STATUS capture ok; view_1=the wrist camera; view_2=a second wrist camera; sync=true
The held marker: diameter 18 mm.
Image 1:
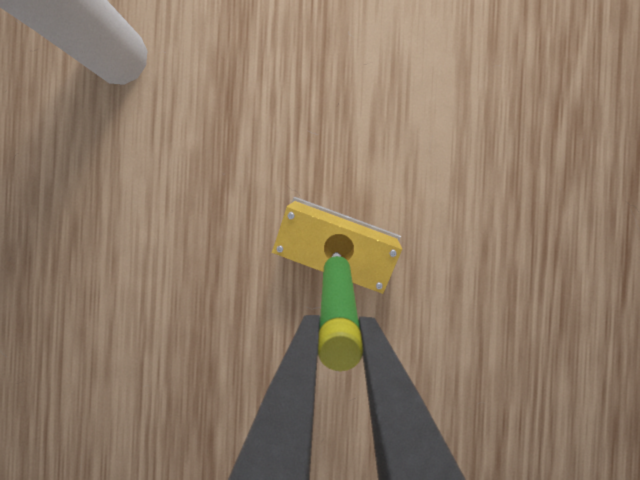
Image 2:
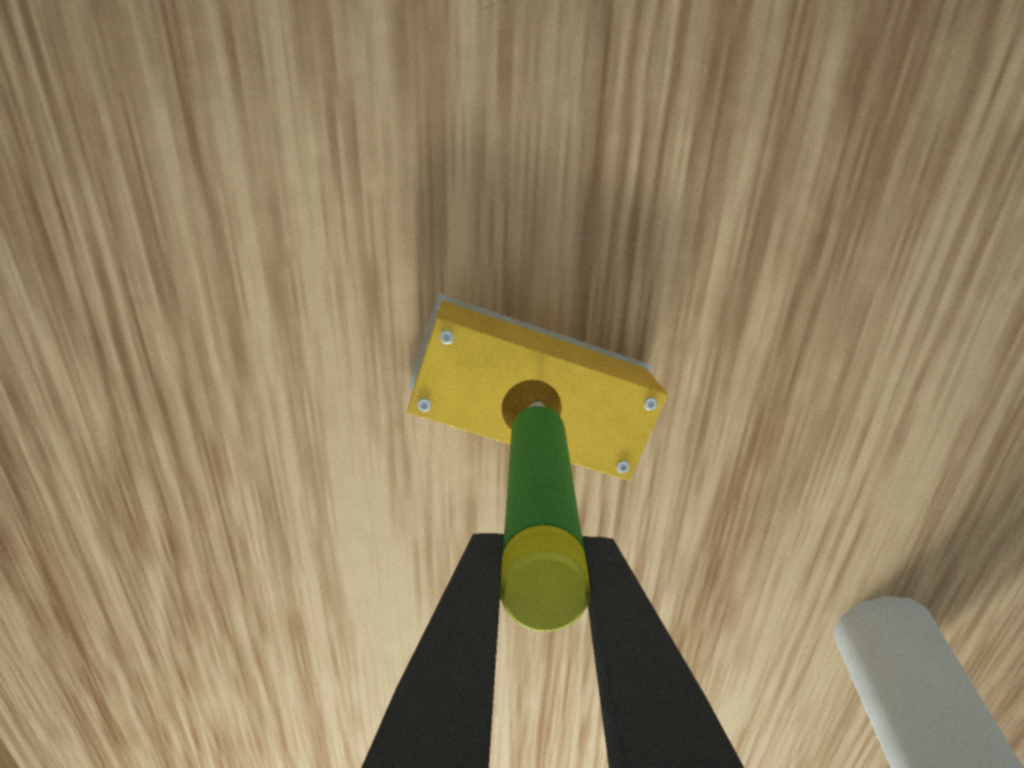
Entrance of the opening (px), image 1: [338, 248]
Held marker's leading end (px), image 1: [336, 253]
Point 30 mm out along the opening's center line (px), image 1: [336, 259]
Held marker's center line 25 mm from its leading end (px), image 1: [336, 264]
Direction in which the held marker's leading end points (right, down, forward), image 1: [0.02, -0.27, 0.96]
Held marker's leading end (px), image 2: [536, 401]
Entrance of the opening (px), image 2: [531, 408]
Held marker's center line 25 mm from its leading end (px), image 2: [537, 422]
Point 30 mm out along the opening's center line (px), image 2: [538, 438]
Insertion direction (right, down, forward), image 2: [-0.05, -0.31, 0.95]
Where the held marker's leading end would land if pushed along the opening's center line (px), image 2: [536, 400]
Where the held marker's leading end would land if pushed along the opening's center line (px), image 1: [336, 252]
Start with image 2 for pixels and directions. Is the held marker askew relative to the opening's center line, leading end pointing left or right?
Right
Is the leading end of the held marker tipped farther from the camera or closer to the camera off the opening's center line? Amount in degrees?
3.1° farther
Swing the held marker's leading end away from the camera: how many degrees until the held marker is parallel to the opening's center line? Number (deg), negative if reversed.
-3.1
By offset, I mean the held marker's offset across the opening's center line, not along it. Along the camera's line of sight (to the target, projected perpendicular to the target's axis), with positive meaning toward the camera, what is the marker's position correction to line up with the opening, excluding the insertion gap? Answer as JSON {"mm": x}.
{"mm": -2.9}
